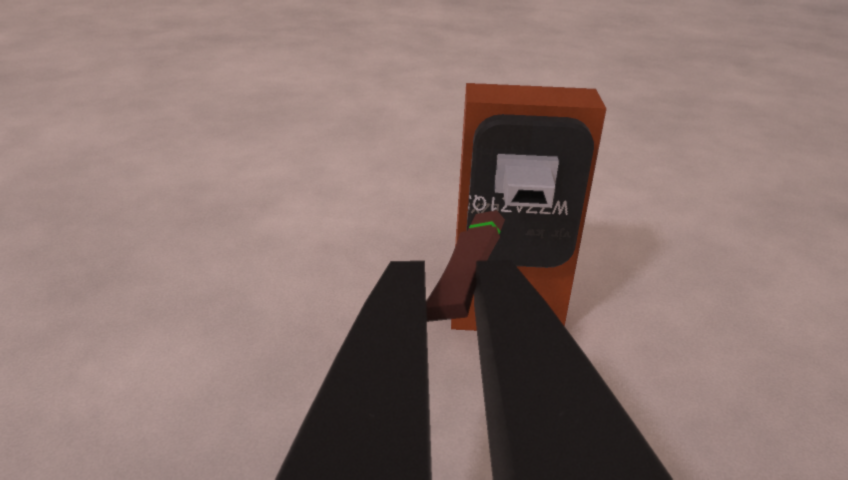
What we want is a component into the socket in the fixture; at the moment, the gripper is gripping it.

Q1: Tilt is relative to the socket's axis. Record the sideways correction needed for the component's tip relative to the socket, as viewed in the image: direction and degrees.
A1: Left, 13.1°
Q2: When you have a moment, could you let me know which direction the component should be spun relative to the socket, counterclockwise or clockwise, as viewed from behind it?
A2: Clockwise
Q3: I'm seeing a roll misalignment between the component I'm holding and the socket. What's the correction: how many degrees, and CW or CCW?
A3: 21.3° CW
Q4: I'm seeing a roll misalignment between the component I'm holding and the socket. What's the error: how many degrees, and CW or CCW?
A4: 21.3° CCW
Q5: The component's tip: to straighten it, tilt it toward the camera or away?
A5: Toward, by 5.6°.
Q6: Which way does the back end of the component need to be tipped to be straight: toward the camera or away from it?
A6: The back end needs to be tipped away from the camera.
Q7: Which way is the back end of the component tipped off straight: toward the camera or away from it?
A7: The back end is tipped toward the camera.
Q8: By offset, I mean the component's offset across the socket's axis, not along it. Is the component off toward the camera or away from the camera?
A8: away from the camera
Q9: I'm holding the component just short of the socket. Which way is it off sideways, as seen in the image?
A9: Left.
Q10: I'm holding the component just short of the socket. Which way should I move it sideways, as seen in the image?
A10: Right.
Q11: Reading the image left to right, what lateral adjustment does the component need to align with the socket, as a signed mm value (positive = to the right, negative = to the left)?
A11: +11.0 mm
